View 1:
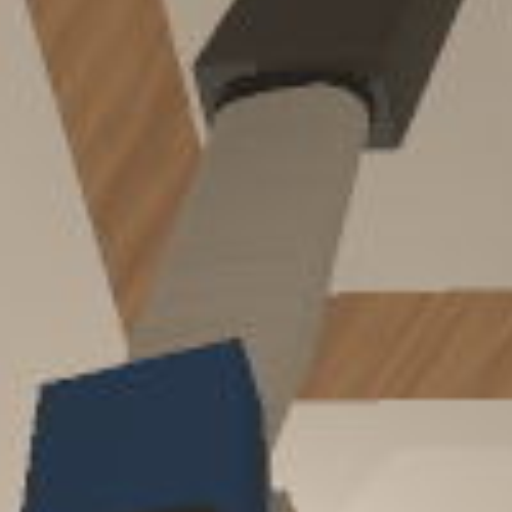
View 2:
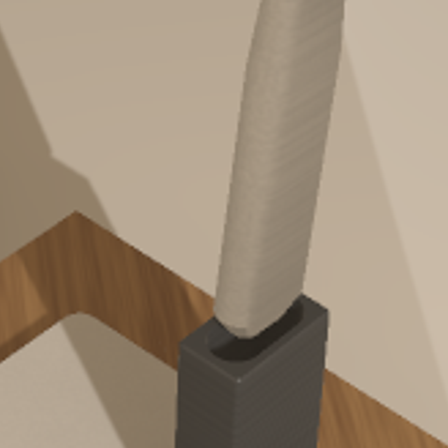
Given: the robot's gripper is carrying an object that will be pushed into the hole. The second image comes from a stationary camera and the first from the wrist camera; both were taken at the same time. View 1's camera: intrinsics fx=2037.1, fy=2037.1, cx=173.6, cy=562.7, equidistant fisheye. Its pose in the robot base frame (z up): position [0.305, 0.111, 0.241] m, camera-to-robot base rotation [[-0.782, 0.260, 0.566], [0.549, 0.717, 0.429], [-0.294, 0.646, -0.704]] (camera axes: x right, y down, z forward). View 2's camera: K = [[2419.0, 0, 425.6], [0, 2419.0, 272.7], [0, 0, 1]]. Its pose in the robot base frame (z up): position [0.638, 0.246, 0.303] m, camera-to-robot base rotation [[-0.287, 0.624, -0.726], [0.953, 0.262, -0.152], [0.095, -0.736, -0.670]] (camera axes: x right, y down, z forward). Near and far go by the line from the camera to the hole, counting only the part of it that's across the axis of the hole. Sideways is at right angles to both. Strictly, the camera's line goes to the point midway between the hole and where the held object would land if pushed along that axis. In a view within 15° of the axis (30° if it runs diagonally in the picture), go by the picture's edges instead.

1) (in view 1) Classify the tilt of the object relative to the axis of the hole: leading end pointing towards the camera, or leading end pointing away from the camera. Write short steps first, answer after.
Leading end at (296, 107)
30 mm back along its center line: (248, 260)
If it were straight, that would be at (214, 264)
The difference has a component of 17.9 px towards the camera
At about 8.87 px/mm, that's 17.9 / 8.87 = 2.0 mm
Its tail end leans asin(2.0 / 30) = 4° that way, so its leading end points away from the camera
Answer: Away
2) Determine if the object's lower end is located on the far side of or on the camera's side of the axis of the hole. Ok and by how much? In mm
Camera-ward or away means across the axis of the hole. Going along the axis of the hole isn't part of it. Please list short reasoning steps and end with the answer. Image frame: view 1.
View 1: leading end at (296, 107), hole at (295, 107)
View 2: leading end at (255, 320), hole at (255, 325)
Let g be the gap along the axis, d the offset away from view 1's camera, and s the offset to the right in view 1
s ≈ 0.1 mm
In view 1 it looks 0.0 mm out along the axis: 0.53 g + 0.85 d = 0.0
In view 2 it looks 0.8 mm out along the axis: 0.72 g - 0.66 d + 0.19 s = 0.8
Solving: g = 0.7 mm, d = -0.4 mm
Answer: 0.4 mm to the camera's side
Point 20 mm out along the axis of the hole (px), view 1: (242, 206)
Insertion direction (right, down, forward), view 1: [0.29, -0.65, 0.70]
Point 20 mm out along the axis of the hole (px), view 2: (262, 220)
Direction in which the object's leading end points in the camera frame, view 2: [-0.16, 0.79, 0.60]
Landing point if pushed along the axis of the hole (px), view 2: (255, 323)
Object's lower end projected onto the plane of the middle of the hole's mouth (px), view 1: (297, 104)
